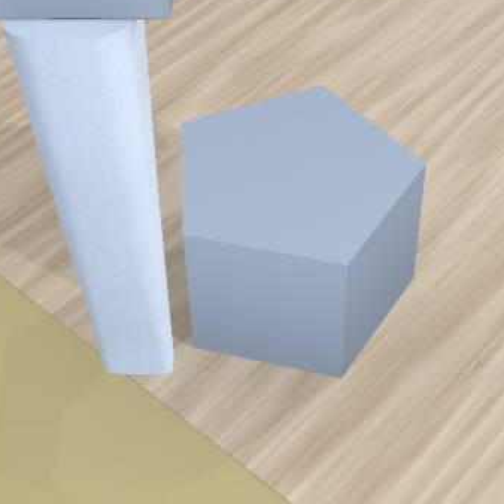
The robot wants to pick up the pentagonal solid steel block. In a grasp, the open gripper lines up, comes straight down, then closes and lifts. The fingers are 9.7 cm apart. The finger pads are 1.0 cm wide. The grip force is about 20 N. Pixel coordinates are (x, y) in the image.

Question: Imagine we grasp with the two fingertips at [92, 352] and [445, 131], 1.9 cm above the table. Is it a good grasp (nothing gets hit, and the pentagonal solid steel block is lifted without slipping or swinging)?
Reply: Yes
